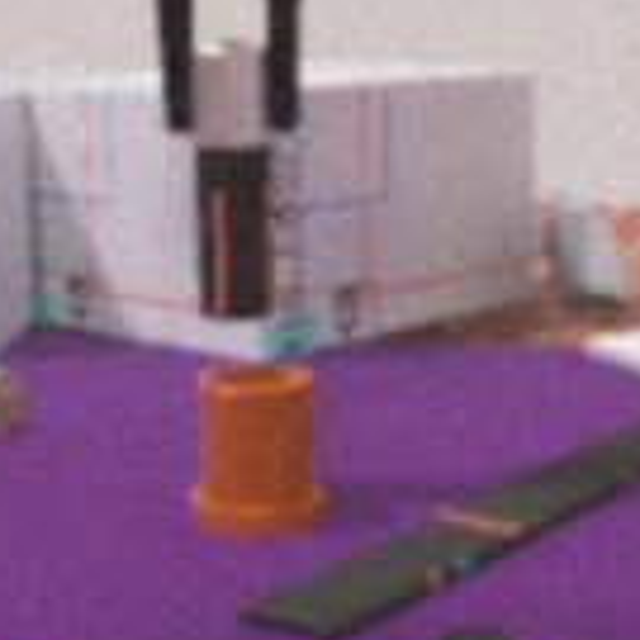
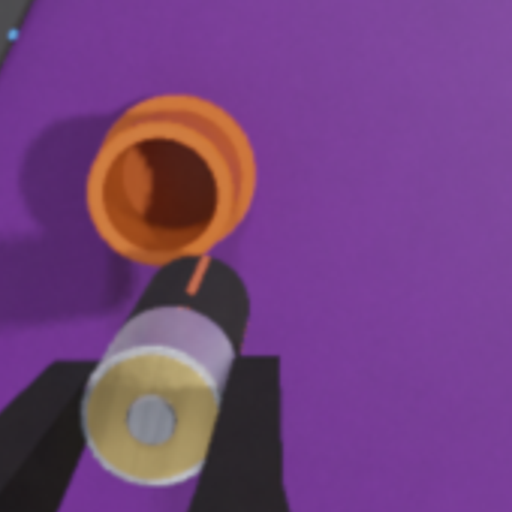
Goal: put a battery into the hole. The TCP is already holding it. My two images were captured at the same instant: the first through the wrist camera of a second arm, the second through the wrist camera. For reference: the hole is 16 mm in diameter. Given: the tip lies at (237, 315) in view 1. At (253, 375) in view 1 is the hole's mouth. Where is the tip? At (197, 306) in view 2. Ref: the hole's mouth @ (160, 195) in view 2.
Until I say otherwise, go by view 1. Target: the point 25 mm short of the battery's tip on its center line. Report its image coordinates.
(233, 182)
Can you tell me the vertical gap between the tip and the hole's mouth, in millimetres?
8.3
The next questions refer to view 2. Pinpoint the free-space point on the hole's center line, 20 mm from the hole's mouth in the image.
(142, 217)
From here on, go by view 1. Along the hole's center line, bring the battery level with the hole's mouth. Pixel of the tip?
(238, 358)
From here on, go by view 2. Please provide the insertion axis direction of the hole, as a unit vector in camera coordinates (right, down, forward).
[-0.01, -0.19, 0.98]
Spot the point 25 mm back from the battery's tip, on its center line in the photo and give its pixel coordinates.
(178, 353)
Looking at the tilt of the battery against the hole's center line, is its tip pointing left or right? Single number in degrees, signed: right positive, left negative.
0
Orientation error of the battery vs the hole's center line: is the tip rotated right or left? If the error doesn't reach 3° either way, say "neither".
neither
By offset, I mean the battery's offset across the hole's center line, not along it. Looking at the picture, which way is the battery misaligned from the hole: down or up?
Down
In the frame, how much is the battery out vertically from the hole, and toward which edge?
13.8 mm, toward the bottom edge
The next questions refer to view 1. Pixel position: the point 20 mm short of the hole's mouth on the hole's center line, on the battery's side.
(250, 266)
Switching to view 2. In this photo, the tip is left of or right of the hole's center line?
Right
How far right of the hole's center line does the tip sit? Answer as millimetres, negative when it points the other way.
5.5
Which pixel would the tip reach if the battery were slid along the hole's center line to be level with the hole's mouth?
(202, 293)
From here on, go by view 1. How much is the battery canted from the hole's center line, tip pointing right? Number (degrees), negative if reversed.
0
